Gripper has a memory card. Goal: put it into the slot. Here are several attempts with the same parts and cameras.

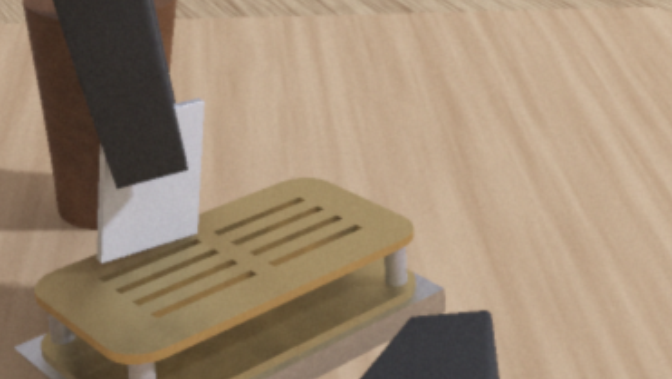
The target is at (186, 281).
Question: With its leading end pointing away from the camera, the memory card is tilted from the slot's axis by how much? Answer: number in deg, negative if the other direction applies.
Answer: 3

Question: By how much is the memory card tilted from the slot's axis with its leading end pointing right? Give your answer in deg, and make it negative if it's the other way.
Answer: -7

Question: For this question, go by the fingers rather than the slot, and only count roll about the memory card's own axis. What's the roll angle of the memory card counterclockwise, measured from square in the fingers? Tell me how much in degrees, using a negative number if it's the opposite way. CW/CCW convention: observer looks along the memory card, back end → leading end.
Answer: 30

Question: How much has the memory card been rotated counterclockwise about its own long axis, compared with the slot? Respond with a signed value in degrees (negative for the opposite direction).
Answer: 0

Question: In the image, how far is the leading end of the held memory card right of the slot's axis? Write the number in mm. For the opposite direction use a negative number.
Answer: -7
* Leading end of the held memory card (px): (148, 246)
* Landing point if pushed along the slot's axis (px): (148, 251)

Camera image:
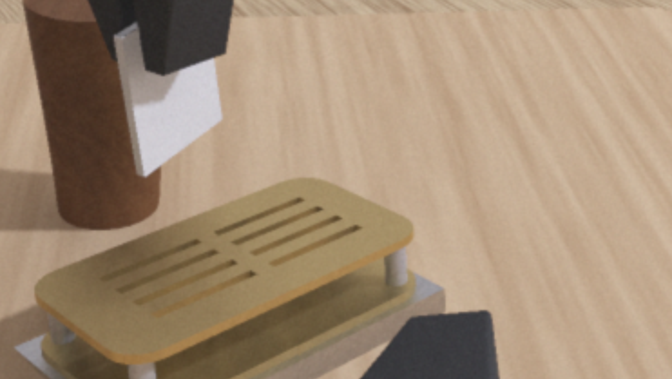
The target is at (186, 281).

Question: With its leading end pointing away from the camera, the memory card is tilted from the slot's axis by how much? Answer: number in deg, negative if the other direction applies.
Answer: 10

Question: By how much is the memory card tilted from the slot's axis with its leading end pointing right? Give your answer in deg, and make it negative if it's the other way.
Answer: 3

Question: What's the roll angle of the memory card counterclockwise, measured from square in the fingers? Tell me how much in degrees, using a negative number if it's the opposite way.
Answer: 13

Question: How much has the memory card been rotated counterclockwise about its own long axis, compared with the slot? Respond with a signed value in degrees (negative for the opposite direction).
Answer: 15

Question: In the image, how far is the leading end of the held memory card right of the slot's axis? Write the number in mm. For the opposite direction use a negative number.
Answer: 1
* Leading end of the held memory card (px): (181, 146)
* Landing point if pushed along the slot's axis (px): (191, 267)

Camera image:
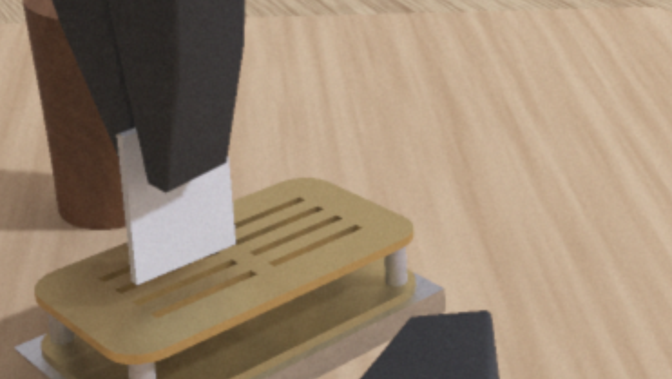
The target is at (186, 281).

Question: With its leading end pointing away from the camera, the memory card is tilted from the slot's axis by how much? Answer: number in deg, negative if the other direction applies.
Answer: 0

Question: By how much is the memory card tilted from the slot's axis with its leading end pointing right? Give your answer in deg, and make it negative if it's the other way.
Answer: 0

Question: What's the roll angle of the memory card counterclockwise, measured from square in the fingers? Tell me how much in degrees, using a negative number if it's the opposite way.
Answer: 0

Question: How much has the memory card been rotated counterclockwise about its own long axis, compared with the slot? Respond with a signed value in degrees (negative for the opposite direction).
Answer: 0

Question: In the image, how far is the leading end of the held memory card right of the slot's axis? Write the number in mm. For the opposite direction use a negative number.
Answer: 0
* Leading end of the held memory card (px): (185, 262)
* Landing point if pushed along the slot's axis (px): (186, 281)

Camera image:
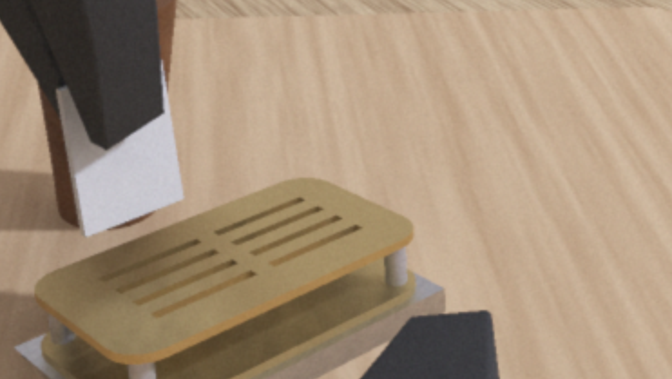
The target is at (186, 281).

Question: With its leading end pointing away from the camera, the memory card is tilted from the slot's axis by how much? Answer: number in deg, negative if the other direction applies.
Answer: -5

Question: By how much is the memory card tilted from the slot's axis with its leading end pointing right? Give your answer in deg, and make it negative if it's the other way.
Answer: 4

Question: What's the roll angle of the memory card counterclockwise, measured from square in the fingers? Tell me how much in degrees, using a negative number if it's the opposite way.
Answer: 0

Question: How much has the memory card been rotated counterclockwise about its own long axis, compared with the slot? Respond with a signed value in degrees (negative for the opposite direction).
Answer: 0

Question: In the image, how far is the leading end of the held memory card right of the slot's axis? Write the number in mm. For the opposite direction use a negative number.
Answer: -10
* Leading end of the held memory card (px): (133, 217)
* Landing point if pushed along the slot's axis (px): (138, 259)

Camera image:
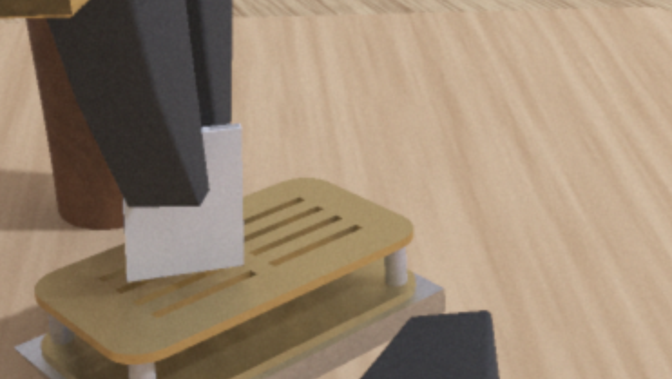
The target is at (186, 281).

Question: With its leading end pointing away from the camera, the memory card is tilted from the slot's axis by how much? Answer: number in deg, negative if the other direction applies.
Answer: 5

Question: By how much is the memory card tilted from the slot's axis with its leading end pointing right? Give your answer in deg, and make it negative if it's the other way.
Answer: -3

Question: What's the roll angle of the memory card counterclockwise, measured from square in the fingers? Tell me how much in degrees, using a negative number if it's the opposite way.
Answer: 25

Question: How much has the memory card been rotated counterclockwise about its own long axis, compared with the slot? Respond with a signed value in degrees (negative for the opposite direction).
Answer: -25

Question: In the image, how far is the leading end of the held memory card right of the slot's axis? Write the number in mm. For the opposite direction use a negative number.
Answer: 0
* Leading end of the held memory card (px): (185, 271)
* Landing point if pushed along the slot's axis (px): (186, 282)
